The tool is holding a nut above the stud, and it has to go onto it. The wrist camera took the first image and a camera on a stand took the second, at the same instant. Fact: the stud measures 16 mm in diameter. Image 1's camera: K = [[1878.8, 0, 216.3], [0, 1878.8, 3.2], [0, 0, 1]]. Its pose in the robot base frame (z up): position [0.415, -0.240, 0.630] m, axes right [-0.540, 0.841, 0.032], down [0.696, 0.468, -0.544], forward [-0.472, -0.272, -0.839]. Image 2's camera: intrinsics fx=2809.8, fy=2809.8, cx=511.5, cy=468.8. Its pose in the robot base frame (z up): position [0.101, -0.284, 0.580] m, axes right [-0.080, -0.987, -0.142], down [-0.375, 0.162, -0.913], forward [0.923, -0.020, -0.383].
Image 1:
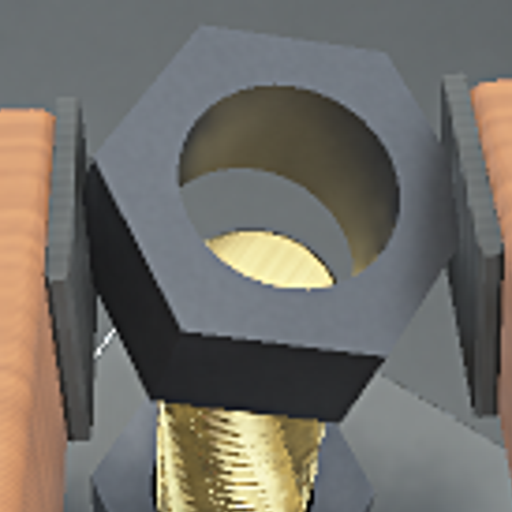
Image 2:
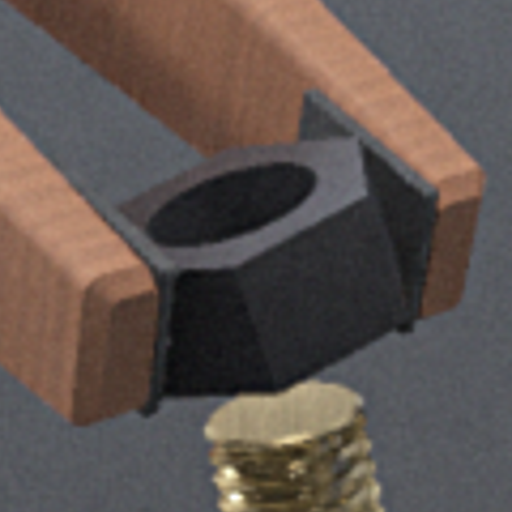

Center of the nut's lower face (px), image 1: (251, 262)
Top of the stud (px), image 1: (253, 310)
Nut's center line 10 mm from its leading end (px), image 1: (279, 205)
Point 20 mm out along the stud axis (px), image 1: (266, 201)
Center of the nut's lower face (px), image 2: (275, 329)
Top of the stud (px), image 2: (283, 411)
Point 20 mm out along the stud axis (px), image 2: (246, 216)
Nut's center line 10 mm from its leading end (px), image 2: (243, 238)
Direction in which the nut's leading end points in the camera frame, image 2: [0.27, 0.84, 0.47]
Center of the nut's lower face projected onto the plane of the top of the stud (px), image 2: (290, 410)
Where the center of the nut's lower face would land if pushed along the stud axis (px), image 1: (246, 304)
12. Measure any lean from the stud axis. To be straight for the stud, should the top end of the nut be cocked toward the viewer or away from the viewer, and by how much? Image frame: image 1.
Toward the viewer, 2°
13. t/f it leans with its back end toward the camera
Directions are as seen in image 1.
false
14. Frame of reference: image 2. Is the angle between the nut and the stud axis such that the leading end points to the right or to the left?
Right
